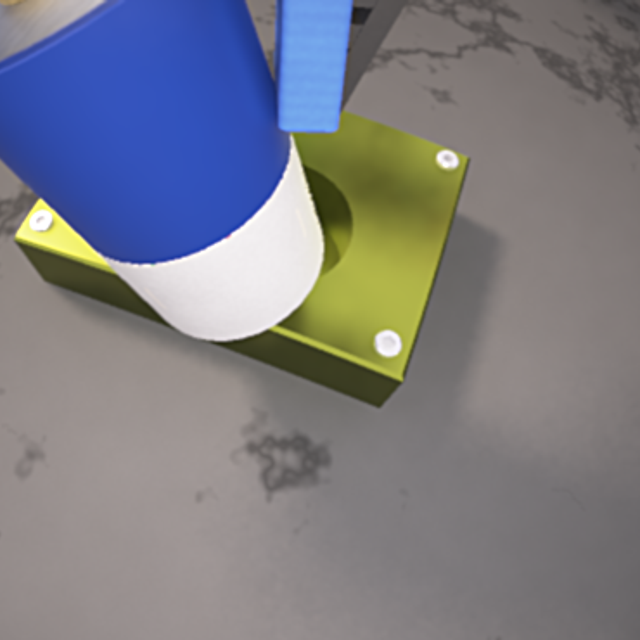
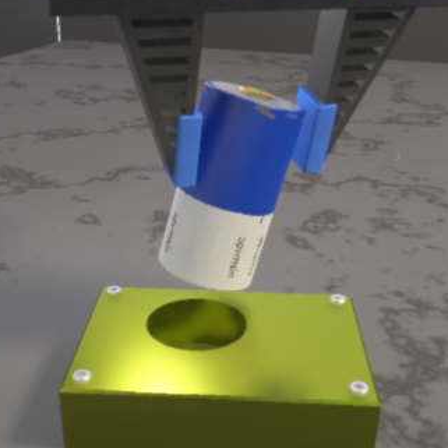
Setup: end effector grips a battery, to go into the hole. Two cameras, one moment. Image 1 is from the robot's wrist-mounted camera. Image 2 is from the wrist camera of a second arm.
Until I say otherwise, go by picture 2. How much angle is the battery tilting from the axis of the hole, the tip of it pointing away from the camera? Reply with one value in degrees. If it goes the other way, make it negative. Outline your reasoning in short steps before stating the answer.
If it were straight, the battery would be seen about 64° from end-on
It's seen about 69° from end-on
Its upper end leans 69 - 64 = 5° away from the camera, so its tip points toward the camera
=> -5
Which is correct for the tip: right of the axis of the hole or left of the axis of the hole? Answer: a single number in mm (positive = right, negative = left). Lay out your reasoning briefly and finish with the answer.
Tip at [204, 269], hole at [196, 323]
Gap along the axis ≈ 11.1 mm
Pushed straight in, it lands at [204, 297]
Its miss has a component of 7.4 px right
Scale that way ≈ 2.93 px/mm
Offset = 7.4 / 2.93 = 2.5 mm
=> 2.5
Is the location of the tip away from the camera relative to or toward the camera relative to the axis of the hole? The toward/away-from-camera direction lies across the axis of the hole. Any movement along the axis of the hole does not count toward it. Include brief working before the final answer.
Picture 2: tip at [204, 269], hole at [196, 323]
Picture 1: tip at [232, 256], hole at [274, 219]
Let g be the gap along the axis, d the offset away from picture 2's camera, and s the offset to the right in picture 2
s ≈ 2.5 mm
In picture 2 it looks 18.6 mm out along the axis: 0.86 g + 0.51 d = 18.6
In picture 1 it looks -7.2 mm out along the axis: 0.56 g - 0.8 d + 0.22 s = -7.2
Solving: g = 11.2 mm, d = 17.5 mm
=> Away
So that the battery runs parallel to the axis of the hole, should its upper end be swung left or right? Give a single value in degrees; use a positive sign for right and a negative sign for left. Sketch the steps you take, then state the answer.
Tip at [204, 269]
50 mm back along its center line: [246, 129]
If it were straight, that would be at [206, 126]
The difference has a component of 40.2 px right
At about 3.16 px/mm, that's 40.2 / 3.16 = 12.7 mm
Its upper end leans asin(12.7 / 50) = 15° that way, so its tip points left
=> -15
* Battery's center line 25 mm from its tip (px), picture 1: [180, 172]
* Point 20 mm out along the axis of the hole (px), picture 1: [278, 158]
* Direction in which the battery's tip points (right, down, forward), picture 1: [0.23, 0.24, 0.94]
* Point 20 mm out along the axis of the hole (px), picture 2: [197, 268]
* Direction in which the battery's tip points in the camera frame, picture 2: [-0.27, 0.90, 0.36]
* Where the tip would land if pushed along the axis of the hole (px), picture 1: [234, 284]
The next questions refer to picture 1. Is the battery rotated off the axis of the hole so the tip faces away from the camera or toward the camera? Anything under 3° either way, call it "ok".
ok
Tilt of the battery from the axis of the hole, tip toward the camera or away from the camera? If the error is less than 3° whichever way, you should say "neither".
neither
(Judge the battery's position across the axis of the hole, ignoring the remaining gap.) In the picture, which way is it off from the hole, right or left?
left
